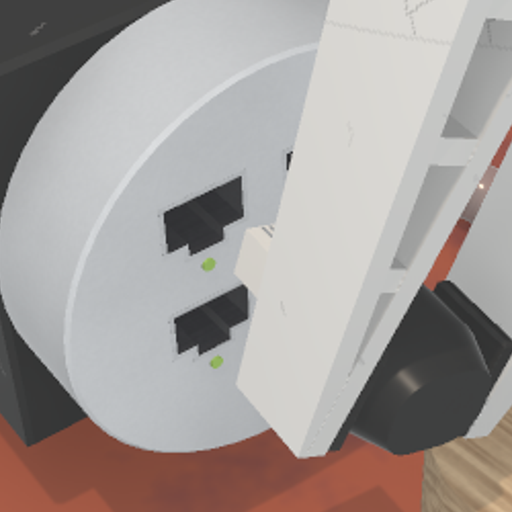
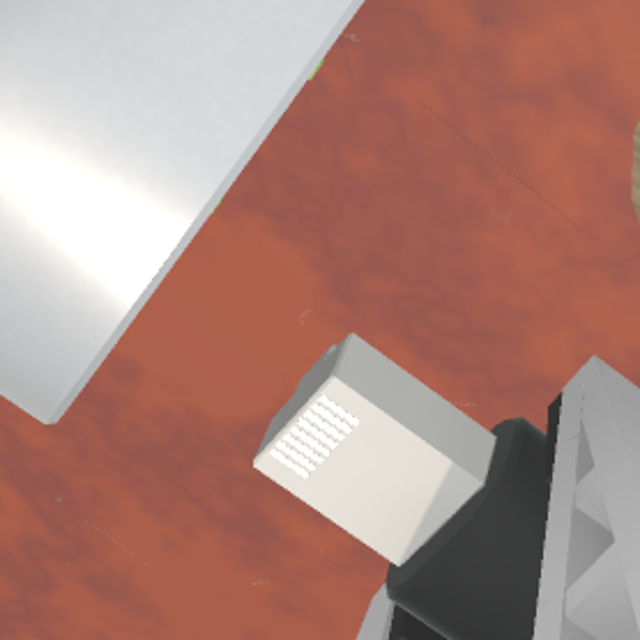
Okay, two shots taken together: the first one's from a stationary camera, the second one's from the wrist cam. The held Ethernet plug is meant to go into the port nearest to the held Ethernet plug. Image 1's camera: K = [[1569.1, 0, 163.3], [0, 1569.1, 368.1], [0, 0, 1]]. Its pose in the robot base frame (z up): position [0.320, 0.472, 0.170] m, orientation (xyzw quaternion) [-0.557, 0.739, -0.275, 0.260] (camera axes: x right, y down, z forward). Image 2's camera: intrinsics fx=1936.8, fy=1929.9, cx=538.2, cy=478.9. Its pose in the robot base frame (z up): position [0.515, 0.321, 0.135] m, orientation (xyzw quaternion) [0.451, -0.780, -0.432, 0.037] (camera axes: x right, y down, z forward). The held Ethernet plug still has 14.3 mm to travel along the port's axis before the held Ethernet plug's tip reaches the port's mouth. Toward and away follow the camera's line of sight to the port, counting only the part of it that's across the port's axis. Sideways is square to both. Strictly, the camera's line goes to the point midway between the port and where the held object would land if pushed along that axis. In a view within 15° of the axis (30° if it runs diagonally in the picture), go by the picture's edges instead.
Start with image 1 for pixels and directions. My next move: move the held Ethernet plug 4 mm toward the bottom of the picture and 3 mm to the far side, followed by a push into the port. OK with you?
Not yet. Swing the held Ethernet plug's back end 3 deg toward the top of the picture, pivoting on its leading end. Twist it 17 deg counterclockwise, as seen from its back end. Then make that move, and push it straight in.
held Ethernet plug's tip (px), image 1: [277, 243]
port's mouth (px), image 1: [204, 214]
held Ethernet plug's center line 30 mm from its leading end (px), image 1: [422, 394]
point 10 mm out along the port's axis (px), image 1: [247, 255]
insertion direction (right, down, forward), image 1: [-0.54, -0.57, 0.62]
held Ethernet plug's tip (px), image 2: [300, 397]
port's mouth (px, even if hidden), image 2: [166, 269]
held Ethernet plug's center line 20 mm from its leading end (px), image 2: [497, 537]
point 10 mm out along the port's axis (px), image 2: [269, 342]
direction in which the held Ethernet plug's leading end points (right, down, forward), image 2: [-0.78, -0.57, -0.28]
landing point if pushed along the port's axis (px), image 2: [150, 292]
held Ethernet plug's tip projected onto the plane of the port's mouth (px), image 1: [213, 185]
